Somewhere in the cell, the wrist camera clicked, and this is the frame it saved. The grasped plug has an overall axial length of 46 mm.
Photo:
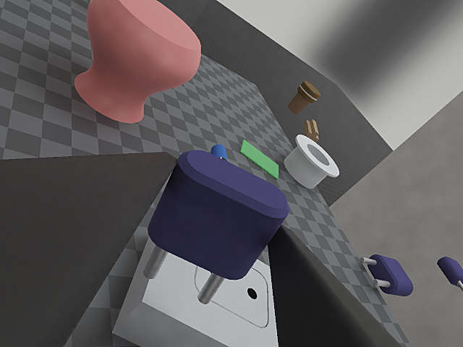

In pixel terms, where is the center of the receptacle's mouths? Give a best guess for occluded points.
(234, 283)

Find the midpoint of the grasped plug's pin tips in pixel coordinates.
(176, 286)

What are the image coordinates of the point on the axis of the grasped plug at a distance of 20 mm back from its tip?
(200, 244)

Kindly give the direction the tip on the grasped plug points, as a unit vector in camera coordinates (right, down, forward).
[-0.42, 0.76, 0.49]

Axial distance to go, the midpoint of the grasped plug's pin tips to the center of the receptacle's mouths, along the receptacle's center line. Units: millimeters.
10 mm

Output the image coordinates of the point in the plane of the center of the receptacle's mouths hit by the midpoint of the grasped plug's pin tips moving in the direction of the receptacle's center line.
(160, 303)

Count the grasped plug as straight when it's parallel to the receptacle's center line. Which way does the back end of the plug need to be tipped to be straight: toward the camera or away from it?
The back end needs to be tipped away from the camera.

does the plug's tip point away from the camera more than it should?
yes

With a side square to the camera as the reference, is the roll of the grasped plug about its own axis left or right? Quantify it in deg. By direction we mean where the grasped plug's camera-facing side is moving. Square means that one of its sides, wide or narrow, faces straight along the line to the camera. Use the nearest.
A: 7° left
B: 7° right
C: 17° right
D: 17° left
B

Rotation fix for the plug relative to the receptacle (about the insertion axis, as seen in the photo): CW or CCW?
CCW

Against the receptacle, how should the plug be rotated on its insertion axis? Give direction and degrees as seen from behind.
Anticlockwise 6°

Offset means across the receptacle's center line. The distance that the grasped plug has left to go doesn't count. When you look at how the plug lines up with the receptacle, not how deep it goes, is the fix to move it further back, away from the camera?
Yes

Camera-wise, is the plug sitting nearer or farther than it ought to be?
nearer

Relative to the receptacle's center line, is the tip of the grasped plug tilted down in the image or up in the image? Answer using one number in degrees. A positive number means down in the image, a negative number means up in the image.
11

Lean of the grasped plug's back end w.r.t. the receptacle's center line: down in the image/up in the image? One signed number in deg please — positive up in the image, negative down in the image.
11

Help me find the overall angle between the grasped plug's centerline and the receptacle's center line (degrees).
12°
